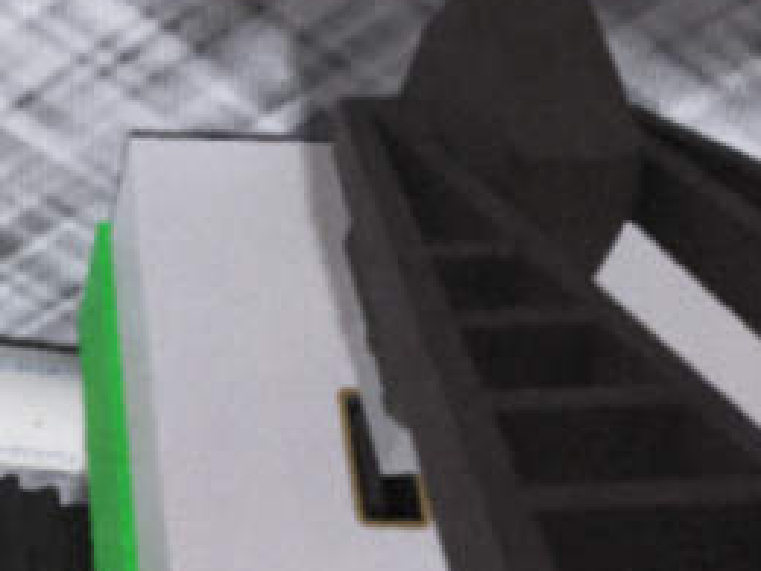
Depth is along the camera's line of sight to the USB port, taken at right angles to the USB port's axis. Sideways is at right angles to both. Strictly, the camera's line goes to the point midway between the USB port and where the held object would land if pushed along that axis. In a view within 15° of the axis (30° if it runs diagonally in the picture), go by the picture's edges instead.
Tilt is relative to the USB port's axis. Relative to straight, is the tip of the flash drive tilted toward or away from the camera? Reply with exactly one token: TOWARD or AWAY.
AWAY

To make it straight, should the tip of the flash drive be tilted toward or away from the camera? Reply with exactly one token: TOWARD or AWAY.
TOWARD

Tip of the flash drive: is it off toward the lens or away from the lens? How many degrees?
Away from the lens, 5.6°

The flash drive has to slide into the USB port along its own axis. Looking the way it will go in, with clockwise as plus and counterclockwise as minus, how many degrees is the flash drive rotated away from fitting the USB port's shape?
-6.5°

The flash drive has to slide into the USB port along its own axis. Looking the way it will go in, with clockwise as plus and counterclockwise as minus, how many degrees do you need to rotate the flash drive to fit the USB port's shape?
+6.5°

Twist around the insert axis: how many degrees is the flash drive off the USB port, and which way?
6.5°, counterclockwise

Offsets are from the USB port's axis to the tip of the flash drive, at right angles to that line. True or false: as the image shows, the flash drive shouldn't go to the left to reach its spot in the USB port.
True

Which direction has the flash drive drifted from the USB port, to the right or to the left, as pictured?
It has drifted to the left.

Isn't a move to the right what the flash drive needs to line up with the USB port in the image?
Yes
